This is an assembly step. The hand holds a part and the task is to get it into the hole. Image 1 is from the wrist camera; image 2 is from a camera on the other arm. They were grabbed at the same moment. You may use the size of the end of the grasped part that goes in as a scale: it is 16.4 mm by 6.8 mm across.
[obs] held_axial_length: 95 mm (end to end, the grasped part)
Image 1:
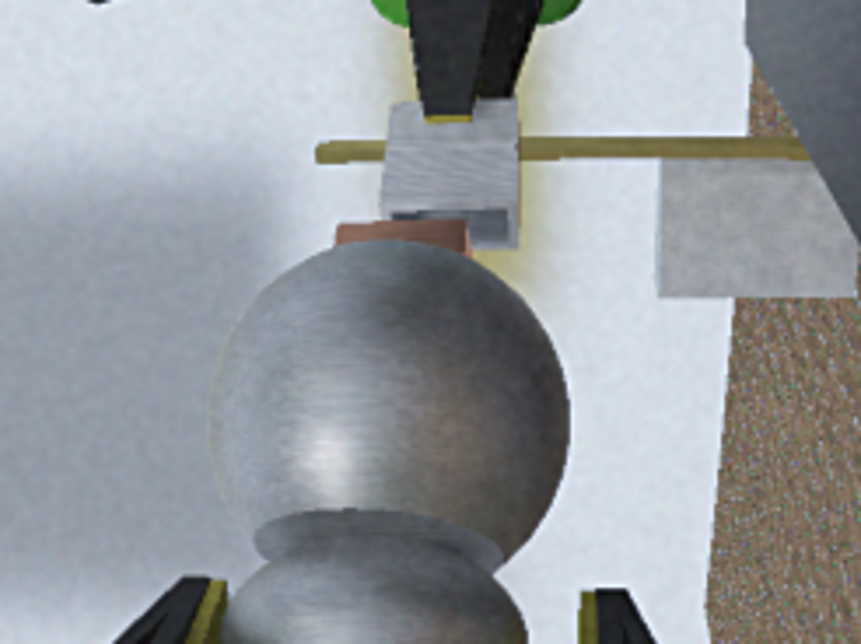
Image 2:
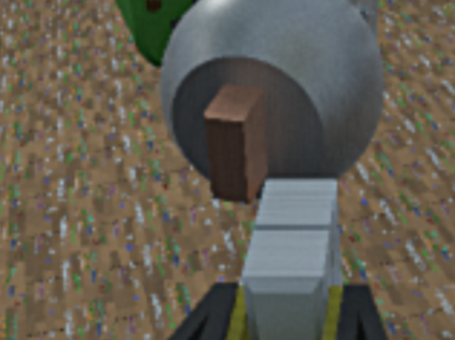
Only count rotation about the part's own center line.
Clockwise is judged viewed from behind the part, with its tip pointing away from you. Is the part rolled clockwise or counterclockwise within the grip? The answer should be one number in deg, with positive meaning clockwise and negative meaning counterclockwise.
-3
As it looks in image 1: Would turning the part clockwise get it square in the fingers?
Yes
